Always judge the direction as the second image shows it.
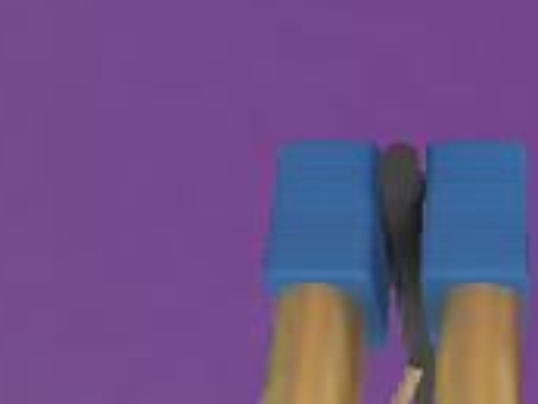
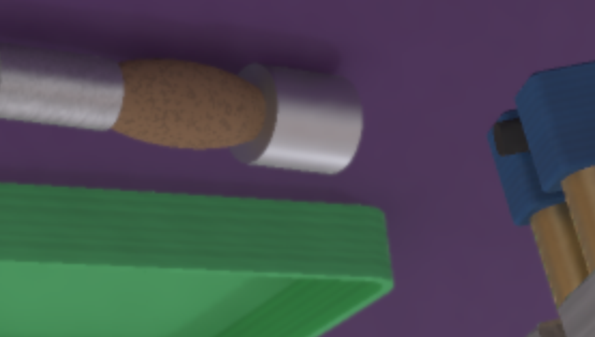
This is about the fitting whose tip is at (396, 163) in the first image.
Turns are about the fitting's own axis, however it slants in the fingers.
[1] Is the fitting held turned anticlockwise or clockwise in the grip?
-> Clockwise
